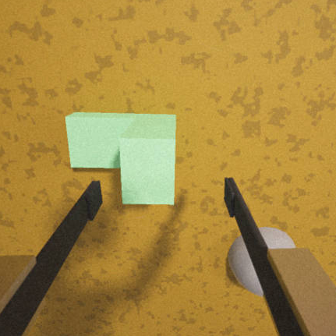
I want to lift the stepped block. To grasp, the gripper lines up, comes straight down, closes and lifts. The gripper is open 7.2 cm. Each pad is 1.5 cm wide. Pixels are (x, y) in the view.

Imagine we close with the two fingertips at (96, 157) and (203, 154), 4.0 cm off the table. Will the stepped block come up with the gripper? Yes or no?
Yes
